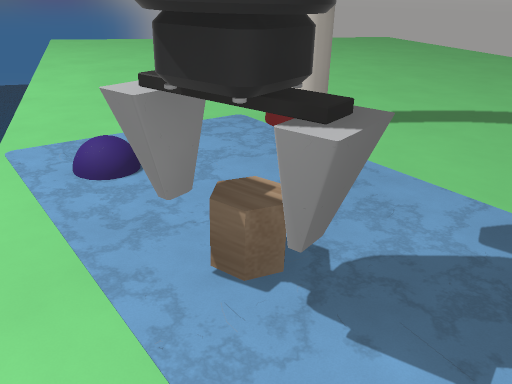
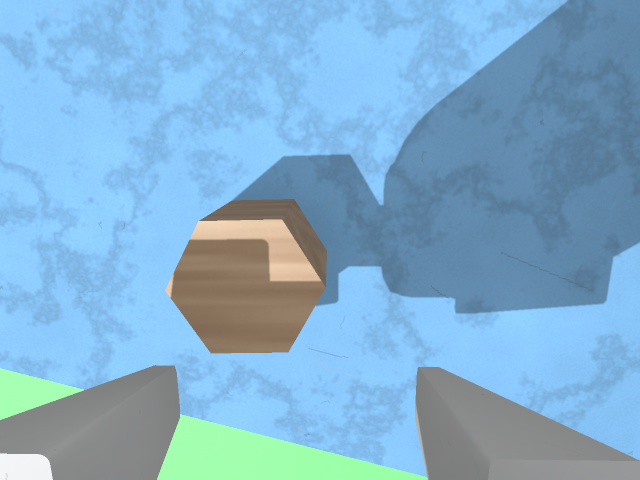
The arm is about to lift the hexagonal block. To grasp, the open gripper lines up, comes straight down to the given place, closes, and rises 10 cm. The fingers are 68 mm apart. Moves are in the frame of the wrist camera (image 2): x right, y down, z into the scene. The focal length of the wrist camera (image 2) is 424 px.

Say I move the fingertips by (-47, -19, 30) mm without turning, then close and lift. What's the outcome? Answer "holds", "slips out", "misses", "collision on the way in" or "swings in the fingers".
collision on the way in
